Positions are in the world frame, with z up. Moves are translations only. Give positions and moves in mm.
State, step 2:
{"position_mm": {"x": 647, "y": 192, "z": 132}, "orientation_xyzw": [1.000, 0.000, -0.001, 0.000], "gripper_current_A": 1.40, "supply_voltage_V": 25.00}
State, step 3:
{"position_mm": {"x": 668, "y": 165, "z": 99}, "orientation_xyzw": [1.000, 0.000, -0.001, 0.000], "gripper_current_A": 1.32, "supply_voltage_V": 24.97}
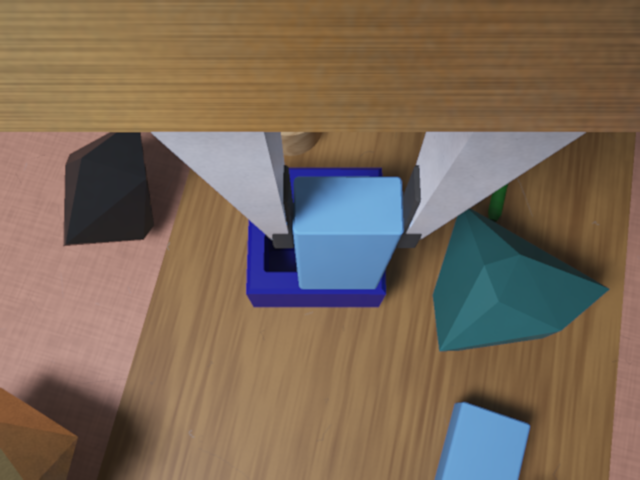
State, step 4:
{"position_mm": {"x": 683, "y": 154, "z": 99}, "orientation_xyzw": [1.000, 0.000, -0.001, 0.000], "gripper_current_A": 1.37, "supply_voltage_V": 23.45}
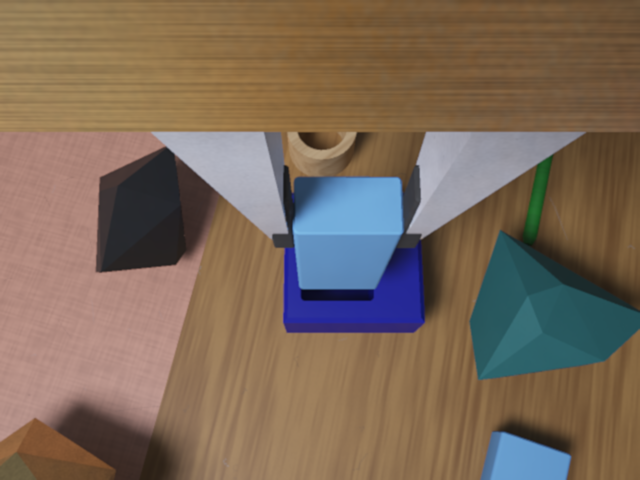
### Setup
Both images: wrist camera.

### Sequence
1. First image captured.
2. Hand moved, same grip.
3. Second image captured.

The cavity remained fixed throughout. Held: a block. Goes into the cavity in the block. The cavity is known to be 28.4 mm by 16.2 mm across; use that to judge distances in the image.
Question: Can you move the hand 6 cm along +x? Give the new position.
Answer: {"x": 743, "y": 154, "z": 99}
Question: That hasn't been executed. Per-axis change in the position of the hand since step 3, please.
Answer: {"x": 15, "y": -11, "z": 0}
